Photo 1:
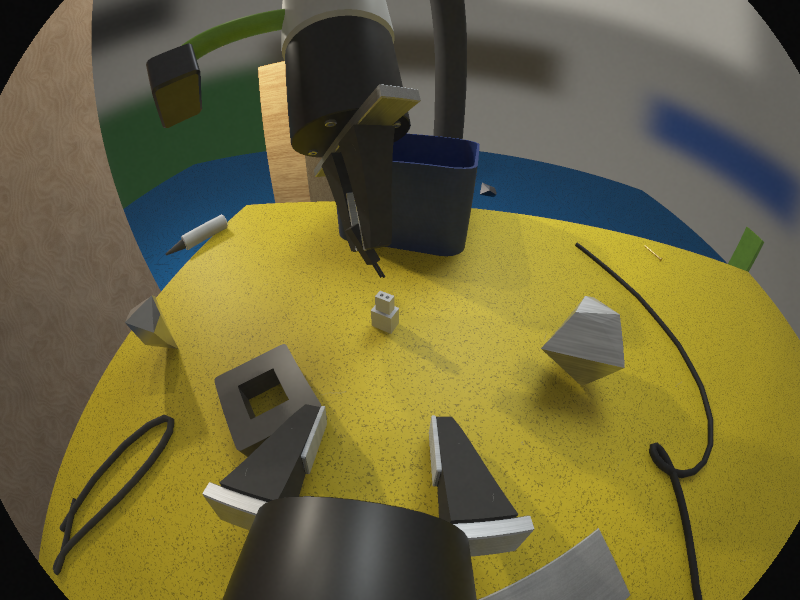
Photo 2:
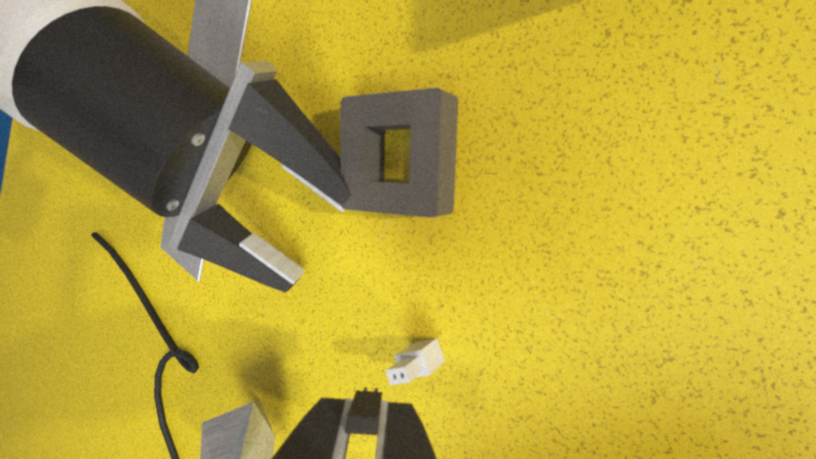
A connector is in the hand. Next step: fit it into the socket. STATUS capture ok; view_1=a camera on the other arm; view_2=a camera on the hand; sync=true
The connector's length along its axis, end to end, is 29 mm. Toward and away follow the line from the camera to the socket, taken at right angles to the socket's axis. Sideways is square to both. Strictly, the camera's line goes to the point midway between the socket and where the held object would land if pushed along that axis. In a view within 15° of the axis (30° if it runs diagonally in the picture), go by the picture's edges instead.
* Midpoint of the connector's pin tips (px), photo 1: [382, 277]
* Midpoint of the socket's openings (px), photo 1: [384, 296]
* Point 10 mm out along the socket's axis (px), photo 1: [384, 281]
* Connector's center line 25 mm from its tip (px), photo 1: [356, 234]
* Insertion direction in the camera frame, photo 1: [-0.03, 0.75, 0.66]
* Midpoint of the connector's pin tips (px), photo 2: [371, 389]
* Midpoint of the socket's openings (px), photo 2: [397, 376]
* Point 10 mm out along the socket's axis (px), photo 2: [381, 389]
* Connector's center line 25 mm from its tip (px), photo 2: [363, 419]
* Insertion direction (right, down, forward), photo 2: [0.52, -0.11, 0.85]
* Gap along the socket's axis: 14.2 mm
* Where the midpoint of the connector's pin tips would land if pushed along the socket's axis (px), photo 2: [395, 371]
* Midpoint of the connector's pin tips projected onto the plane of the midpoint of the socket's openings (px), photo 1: [383, 298]
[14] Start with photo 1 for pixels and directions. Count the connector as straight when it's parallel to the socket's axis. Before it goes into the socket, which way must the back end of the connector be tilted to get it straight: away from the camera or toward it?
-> The back end must be tilted 19° toward the camera.
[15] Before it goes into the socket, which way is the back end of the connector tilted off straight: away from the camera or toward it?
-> The back end is tilted 19° away from the camera.
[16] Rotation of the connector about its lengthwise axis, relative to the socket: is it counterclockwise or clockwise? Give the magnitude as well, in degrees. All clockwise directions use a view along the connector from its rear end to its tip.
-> Clockwise, 23°
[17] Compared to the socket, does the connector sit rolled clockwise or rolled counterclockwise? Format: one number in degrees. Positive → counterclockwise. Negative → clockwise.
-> -23
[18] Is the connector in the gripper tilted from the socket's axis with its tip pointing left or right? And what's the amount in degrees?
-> Right, 29°
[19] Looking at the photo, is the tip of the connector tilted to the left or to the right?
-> To the right.
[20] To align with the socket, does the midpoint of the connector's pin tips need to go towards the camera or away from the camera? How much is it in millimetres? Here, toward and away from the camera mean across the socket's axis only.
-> Away, 1.8 mm
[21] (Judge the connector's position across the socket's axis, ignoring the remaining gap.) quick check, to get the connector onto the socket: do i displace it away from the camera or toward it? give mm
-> away from the camera, 1.8 mm
